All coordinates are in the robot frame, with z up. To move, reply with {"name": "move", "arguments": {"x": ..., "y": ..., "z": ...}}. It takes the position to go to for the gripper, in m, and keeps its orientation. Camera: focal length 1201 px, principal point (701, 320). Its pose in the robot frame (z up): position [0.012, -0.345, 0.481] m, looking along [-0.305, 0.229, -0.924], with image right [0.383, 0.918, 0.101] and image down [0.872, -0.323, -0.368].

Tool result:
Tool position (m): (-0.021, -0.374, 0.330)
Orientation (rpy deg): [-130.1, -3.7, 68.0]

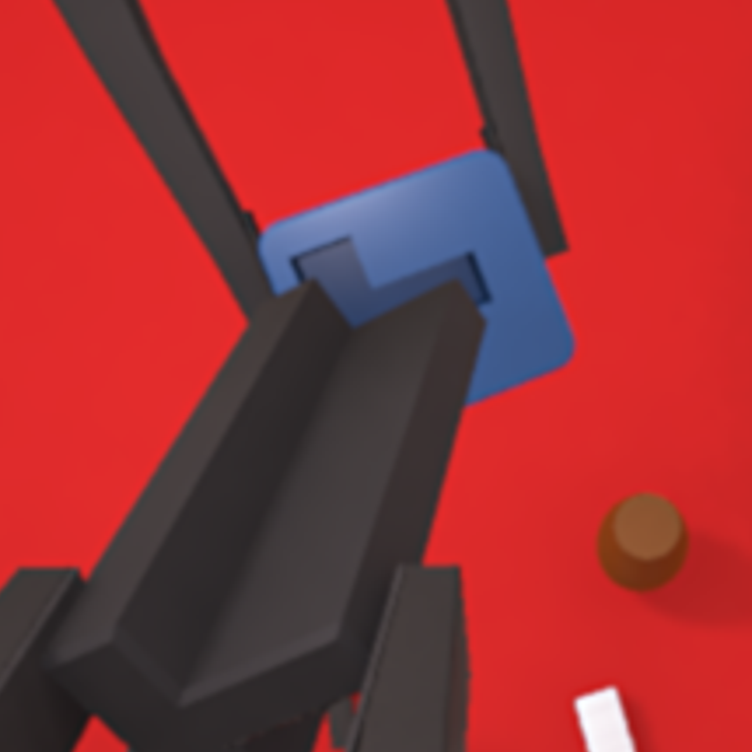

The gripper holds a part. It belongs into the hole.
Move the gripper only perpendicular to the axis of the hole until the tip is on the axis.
{"name": "move", "arguments": {"x": -0.024, "y": -0.371, "z": 0.331}}
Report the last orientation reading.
[-130.1, -3.7, 68.0]
